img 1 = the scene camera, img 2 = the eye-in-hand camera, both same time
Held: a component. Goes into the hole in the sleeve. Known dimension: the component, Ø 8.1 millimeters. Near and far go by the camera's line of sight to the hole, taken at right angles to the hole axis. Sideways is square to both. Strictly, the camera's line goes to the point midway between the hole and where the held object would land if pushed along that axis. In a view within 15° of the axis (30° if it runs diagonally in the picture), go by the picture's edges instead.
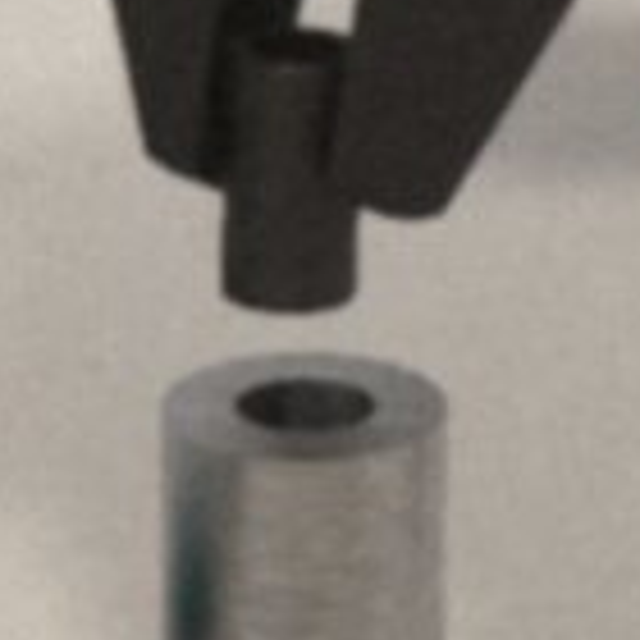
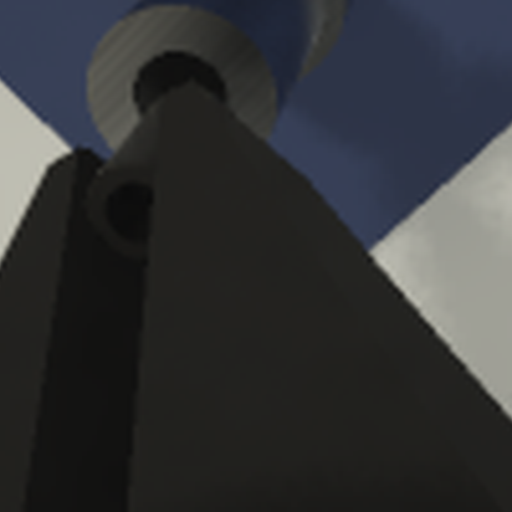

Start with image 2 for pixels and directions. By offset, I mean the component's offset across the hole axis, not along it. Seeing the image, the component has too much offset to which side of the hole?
The right
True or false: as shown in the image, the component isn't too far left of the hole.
True
